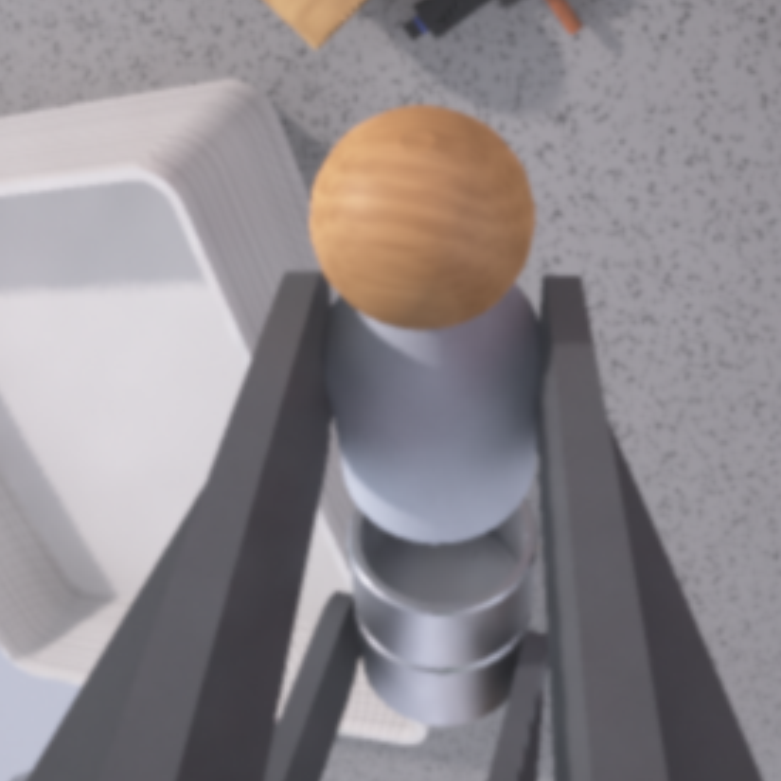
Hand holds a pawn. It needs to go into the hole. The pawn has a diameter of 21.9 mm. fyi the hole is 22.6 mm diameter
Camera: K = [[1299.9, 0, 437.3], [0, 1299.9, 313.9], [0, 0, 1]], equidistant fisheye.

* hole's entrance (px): [442, 533]
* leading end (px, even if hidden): [439, 458]
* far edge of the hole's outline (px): [441, 467]
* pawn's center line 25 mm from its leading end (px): [430, 332]
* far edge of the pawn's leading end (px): [437, 382]
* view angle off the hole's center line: 35°
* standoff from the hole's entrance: 28.4 mm
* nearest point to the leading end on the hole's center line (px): [440, 396]
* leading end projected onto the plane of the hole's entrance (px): [441, 591]
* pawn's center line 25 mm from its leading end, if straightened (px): [436, 304]

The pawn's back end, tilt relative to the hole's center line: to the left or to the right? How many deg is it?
left, 1°

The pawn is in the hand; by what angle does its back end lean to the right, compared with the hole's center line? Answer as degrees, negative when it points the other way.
-1

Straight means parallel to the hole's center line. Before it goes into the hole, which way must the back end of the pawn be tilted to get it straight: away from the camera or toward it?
The back end must be tilted 8° away from the camera.

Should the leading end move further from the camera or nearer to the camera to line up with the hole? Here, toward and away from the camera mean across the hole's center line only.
further

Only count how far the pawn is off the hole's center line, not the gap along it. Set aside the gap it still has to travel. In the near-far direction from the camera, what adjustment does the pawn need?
Move it farther from the camera.
